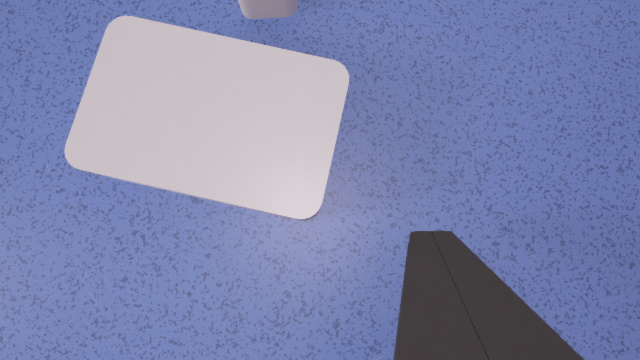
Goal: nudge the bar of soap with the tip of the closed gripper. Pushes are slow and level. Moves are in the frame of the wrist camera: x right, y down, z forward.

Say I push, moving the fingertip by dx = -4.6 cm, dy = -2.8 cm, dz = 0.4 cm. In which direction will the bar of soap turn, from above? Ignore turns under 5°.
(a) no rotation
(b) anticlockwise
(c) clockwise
a

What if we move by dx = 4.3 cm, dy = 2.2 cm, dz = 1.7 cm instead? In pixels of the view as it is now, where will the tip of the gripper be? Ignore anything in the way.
[524, 287]
